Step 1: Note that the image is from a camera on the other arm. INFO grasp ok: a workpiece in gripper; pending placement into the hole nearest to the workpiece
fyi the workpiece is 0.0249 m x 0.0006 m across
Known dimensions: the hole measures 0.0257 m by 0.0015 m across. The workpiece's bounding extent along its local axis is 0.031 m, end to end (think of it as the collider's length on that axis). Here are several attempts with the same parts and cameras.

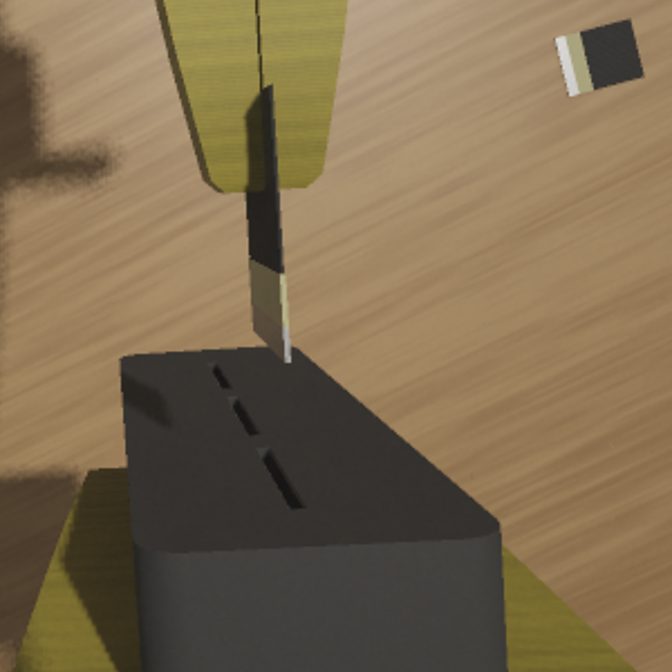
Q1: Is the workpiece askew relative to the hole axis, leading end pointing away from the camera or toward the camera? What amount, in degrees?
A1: 0.0°
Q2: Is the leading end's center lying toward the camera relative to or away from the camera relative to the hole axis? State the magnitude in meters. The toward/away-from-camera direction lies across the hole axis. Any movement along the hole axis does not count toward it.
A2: 0.000 m
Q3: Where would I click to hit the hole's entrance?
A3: (278,475)
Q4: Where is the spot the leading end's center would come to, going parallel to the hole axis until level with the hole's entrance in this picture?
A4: (278,475)

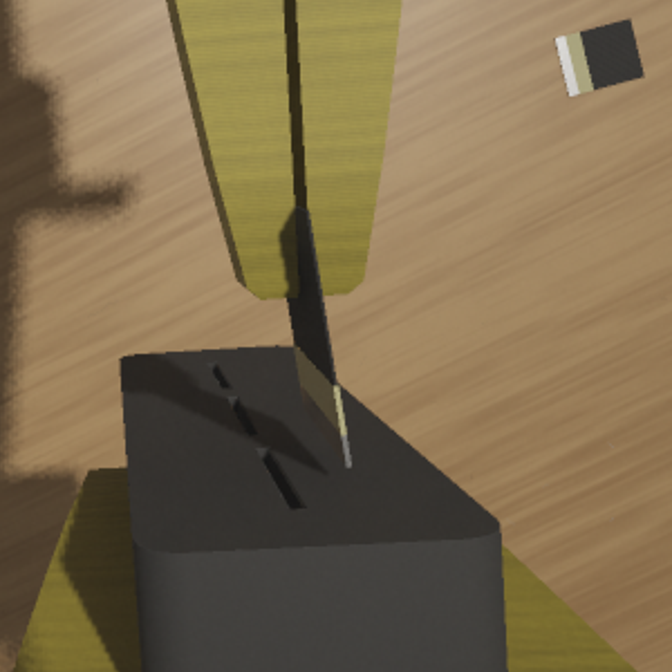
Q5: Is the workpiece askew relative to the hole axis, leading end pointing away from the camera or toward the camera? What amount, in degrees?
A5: Away, 4.3°
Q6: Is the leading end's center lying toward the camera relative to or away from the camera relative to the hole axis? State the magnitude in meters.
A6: Away, 0.008 m
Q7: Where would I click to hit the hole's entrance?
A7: (278,475)
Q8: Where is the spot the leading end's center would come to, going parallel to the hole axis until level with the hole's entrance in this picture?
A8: (327,458)

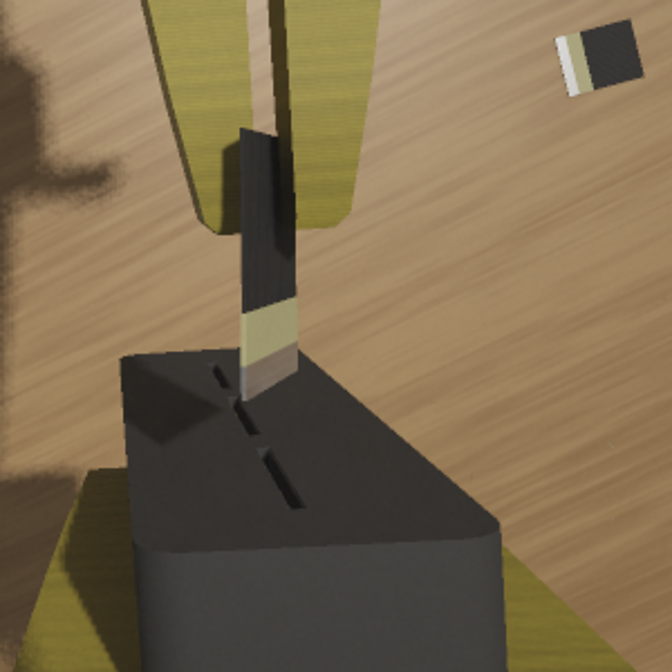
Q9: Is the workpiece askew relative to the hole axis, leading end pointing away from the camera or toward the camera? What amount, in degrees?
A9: Toward, 2.3°
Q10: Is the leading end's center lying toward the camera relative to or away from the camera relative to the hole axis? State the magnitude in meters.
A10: 0.000 m
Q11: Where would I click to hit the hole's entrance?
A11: (278,475)
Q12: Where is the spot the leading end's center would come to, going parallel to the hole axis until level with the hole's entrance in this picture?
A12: (277,474)
